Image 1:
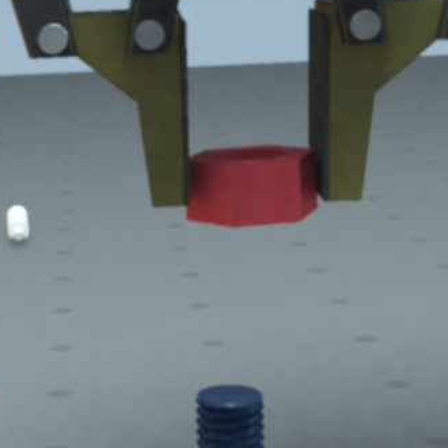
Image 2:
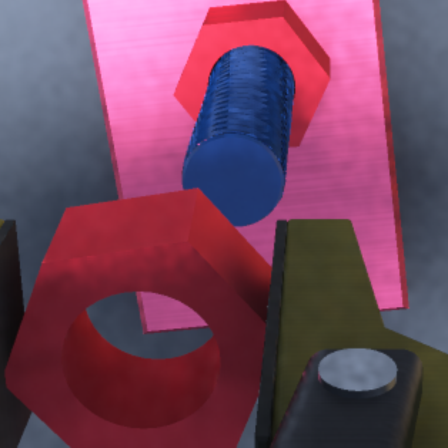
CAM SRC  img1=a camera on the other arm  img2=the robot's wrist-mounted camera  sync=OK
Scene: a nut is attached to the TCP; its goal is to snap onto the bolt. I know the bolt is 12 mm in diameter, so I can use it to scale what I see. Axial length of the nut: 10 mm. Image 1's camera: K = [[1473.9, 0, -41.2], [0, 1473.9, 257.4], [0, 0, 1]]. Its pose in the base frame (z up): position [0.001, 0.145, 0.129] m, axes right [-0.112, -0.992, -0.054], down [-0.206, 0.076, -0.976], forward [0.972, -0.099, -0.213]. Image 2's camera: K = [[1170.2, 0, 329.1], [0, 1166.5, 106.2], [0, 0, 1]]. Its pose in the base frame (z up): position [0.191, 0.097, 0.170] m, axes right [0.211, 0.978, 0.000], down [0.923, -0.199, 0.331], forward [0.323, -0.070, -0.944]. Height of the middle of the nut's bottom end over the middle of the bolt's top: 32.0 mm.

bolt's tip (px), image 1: (229, 394)
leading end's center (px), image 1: (252, 215)
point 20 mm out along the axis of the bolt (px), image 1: (227, 281)
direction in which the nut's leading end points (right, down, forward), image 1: [0.08, 0.98, 0.20]
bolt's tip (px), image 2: (232, 182)
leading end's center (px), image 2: (155, 297)
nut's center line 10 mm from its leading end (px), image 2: (141, 360)
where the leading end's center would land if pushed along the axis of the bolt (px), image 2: (196, 158)
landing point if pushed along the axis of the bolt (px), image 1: (254, 398)
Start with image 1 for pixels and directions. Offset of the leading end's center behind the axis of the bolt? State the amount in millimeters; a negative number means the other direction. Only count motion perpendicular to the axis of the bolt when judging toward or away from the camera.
-2.5
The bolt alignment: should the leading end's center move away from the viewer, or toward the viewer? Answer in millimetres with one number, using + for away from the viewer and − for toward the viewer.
+2.5
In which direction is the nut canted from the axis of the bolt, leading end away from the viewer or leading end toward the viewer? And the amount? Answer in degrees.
toward, 0.4°
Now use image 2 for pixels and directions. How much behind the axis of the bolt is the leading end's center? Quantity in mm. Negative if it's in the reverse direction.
-1.8
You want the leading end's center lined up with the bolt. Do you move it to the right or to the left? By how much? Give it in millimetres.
right, 4.6 mm
